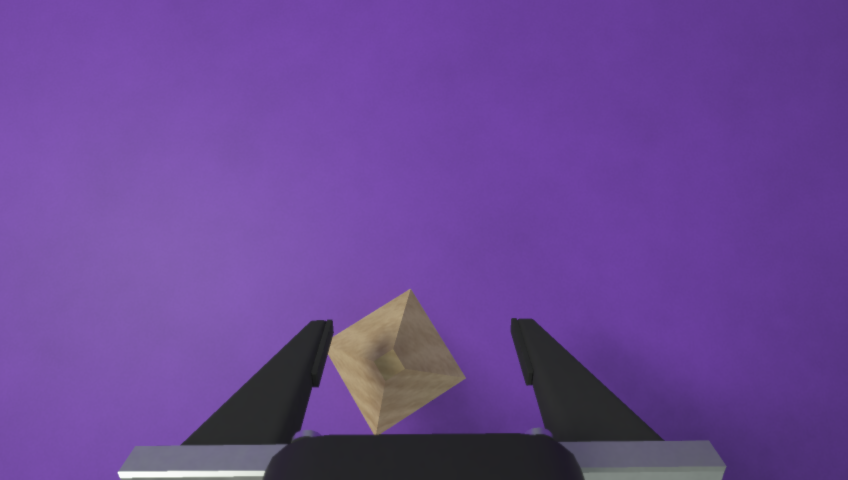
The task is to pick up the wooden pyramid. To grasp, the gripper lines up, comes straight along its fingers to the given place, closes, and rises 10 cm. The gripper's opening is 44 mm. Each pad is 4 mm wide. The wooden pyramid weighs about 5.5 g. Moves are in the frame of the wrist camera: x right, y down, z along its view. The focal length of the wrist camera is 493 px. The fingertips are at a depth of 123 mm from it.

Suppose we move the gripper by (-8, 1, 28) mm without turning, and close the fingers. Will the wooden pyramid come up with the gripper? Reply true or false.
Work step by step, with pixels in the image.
Open fingertips: (323, 312) and (468, 311)
Their height above the table: 7 mm
Way in: clear.
The fingers overlap it by 18 mm from their tips.
They meet a corner or a slope.
That's too steep for friction to hold.
Answer: false

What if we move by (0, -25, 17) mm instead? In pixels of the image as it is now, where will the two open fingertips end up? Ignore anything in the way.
(344, 225) and (499, 224)

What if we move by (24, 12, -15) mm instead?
(429, 391) and (630, 389)

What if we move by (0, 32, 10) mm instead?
(340, 439) and (503, 437)
